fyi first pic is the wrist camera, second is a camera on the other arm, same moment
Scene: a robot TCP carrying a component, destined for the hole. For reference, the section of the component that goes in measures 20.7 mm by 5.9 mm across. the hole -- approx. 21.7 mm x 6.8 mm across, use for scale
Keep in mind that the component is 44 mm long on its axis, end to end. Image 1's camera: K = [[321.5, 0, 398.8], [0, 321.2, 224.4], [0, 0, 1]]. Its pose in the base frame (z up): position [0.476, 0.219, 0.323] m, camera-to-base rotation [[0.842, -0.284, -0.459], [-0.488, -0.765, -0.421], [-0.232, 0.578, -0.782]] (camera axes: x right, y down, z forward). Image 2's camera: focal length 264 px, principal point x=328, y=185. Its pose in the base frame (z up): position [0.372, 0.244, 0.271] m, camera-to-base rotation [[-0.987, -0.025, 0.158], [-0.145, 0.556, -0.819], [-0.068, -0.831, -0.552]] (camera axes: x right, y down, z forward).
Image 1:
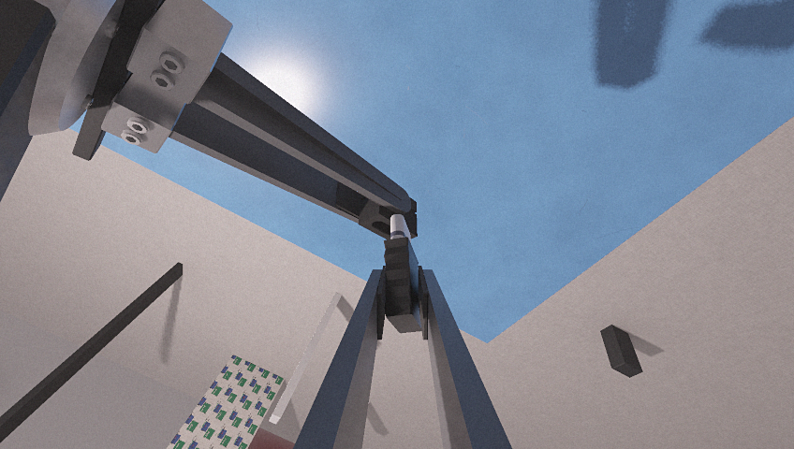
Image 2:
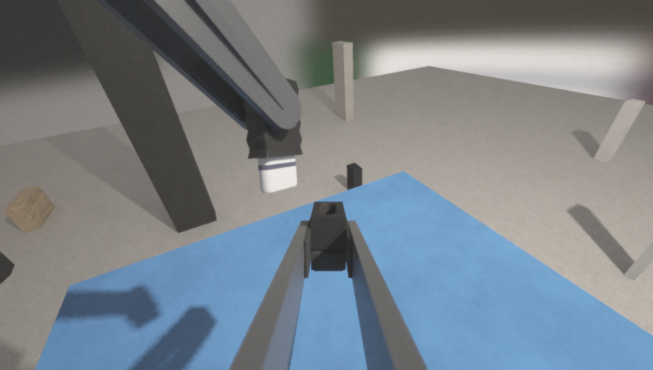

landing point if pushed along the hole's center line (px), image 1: x=400, y=205
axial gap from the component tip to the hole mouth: 11.9 mm
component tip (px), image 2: x=279, y=188
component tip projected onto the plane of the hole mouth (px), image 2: x=280, y=215
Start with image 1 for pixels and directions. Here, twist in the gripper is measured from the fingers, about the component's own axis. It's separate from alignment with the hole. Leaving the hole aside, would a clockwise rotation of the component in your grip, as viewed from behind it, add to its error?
No
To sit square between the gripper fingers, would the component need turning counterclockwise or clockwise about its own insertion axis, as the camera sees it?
Clockwise
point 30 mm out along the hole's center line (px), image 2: x=328, y=145
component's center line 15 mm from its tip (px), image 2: x=277, y=152
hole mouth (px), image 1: x=388, y=230
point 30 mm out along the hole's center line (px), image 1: x=387, y=283
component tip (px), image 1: x=400, y=226
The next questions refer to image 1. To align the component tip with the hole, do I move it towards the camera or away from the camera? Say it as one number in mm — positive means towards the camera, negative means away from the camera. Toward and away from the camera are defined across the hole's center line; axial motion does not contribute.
-23.7
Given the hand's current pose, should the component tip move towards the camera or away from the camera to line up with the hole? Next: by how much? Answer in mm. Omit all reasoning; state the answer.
23.7 mm away
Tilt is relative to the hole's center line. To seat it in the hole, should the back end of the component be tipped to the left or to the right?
left
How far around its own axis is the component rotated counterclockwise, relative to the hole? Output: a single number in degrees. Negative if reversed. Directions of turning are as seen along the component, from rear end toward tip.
-29
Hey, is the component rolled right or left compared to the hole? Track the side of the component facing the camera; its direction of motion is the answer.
right
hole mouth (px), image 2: x=328, y=208
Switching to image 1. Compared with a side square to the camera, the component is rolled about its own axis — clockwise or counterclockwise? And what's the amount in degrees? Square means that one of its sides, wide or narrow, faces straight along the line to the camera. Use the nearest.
11° counterclockwise
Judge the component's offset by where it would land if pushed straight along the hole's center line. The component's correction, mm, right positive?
-5.9 mm
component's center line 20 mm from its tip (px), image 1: x=402, y=266
